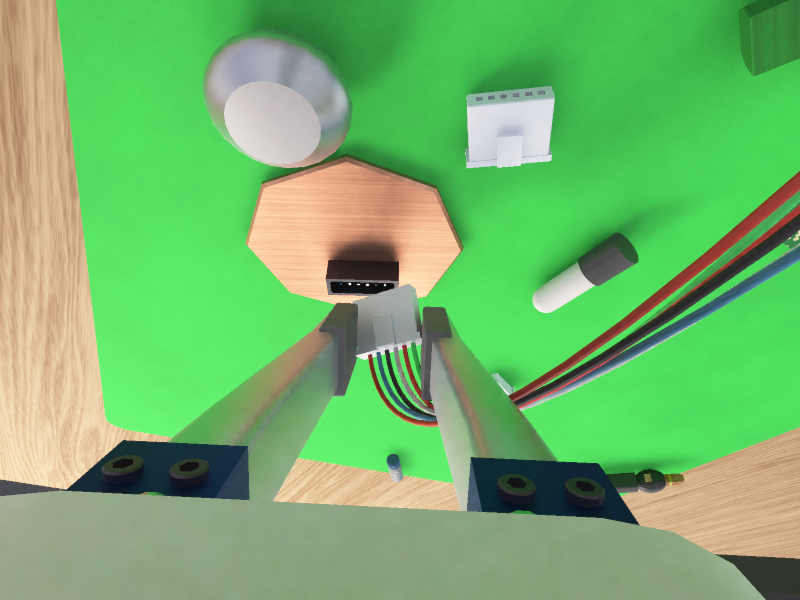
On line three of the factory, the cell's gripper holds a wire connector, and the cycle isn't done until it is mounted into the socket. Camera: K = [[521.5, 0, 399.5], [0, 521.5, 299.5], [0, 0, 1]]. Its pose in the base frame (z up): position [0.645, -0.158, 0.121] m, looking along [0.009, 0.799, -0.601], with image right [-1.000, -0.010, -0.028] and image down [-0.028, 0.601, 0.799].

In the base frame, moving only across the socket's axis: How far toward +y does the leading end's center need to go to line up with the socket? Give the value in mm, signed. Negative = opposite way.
4

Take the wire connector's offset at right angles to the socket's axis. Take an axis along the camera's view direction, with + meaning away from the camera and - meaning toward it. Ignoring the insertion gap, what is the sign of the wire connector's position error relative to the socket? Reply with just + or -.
-

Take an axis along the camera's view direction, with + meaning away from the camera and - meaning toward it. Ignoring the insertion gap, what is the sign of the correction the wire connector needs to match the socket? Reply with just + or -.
+

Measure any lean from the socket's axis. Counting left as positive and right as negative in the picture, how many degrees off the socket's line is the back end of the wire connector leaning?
-11°

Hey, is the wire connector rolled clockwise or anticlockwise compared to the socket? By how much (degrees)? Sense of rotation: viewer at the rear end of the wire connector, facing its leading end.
25° anticlockwise

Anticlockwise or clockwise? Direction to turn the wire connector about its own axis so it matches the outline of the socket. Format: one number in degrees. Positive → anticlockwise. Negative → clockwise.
-25

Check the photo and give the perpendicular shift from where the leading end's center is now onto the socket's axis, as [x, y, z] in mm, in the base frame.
[7.5, 3.9, 0.0]

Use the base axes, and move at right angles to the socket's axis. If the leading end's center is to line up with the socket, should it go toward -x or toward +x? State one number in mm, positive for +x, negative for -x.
7

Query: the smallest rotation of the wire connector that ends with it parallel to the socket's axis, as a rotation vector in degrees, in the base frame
[13, 10, 0]

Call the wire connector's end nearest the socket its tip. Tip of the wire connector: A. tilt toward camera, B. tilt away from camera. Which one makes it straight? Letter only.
B

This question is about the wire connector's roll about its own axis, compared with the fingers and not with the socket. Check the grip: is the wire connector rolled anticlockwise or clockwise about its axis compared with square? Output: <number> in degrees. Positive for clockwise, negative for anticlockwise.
-24
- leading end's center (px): (383, 295)
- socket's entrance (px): (362, 288)
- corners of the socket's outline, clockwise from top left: (329, 281), (394, 283), (394, 294), (331, 292)
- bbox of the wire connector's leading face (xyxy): [351, 282, 416, 306]
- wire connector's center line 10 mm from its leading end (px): (387, 323)
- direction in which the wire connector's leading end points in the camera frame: [-0.14, -0.91, 0.39]
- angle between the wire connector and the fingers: 55°
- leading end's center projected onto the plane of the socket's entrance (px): (384, 281)
